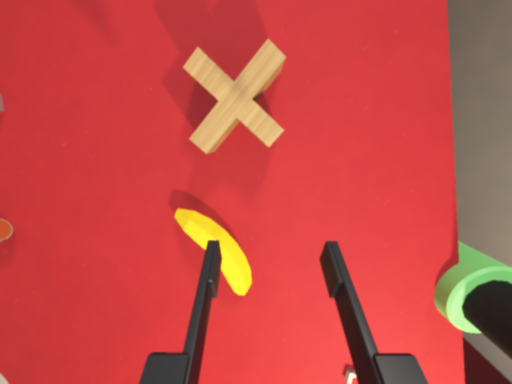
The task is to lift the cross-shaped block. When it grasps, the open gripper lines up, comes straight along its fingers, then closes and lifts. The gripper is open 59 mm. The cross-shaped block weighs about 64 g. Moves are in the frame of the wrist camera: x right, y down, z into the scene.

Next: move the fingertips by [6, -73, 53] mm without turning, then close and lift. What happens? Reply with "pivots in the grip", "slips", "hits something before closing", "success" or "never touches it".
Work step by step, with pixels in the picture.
Open fingertips: [239, 145] and [309, 145]
Their height above the table: 32 mm
Way in: clear.
The fingers overlap it by 3 mm from their tips.
They meet a corner or a slope.
That's too steep for friction to hold.
Answer: slips
